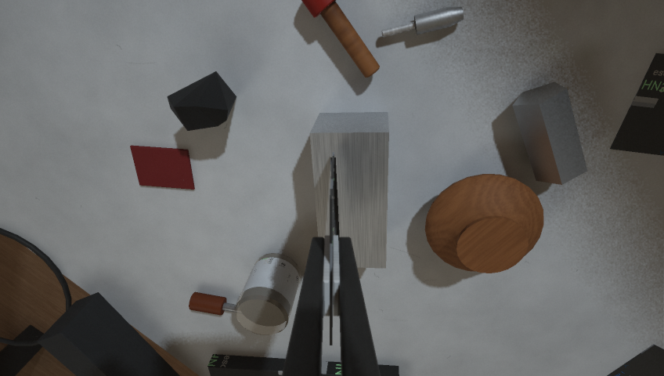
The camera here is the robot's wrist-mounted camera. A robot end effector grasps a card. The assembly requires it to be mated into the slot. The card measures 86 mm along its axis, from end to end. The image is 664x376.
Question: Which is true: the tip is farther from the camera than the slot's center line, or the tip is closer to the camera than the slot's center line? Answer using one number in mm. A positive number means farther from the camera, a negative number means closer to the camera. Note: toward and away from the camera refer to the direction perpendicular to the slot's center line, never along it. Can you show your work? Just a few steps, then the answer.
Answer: Tip at (333, 200), slot at (335, 201)
Gap along the axis ≈ 9.7 mm
Pushed straight in, it lands at (335, 192)
Its miss has a component of 9.7 px closer to the camera
Scale that way ≈ 1.51 px/mm
Offset = 9.7 / 1.51 = 6.4 mm
So: -6.4
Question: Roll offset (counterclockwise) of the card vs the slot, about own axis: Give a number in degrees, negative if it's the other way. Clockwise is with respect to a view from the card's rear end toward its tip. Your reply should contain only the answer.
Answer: -2
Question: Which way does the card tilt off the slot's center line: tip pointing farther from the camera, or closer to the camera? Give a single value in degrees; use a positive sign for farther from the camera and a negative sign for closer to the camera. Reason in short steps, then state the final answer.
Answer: If it were straight, the card would be seen about 30° from end-on
It's seen about 17° from end-on
Its rear end leans 30 - 17 = 13° closer to the camera, so its tip points farther from the camera
So: 13
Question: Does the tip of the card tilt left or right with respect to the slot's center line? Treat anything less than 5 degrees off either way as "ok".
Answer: ok
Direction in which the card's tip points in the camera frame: [0.01, -0.28, 0.96]
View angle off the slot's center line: 30 degrees
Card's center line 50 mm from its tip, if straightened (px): (320, 256)
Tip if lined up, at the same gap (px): (333, 210)
